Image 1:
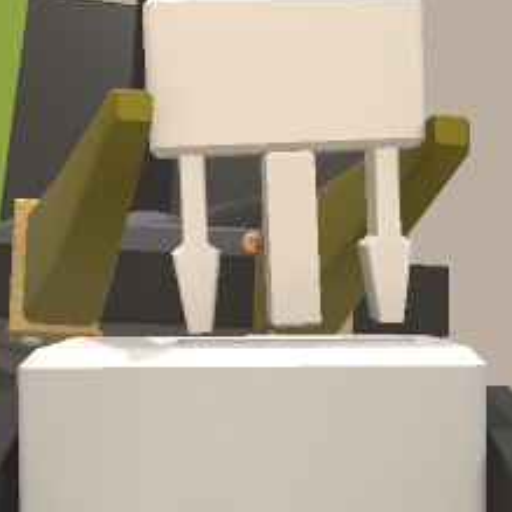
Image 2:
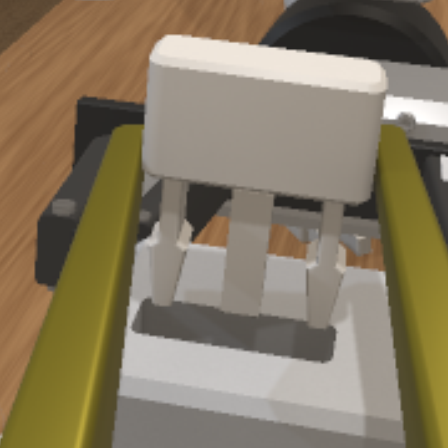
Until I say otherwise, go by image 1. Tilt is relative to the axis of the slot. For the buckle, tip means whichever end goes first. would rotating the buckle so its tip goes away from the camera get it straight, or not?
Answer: no
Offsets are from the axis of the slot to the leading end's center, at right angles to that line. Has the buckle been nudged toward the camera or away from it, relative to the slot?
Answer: Toward it
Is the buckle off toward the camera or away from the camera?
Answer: toward the camera
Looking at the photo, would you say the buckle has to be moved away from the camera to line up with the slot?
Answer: Yes
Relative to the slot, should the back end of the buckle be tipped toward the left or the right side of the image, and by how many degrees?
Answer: Toward the right side, 2 degrees
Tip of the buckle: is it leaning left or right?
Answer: Right.
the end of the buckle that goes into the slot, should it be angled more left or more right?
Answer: left
